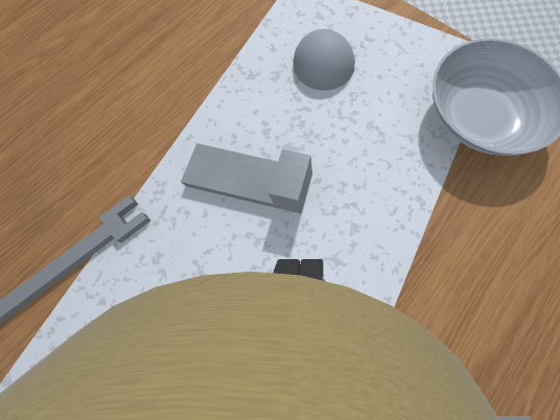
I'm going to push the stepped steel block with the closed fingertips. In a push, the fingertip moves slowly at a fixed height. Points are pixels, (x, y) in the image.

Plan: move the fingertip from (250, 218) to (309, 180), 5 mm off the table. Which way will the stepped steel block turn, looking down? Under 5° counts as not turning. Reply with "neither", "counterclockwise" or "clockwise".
counterclockwise

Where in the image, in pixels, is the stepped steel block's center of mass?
(262, 178)
